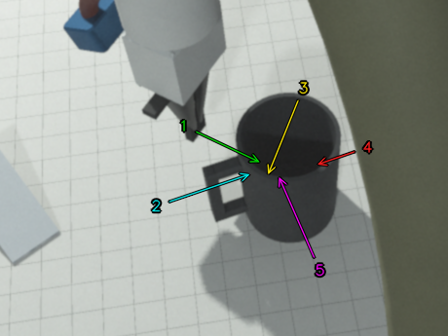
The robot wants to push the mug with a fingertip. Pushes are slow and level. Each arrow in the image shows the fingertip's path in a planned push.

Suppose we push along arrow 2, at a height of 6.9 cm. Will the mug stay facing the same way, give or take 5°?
Yes.
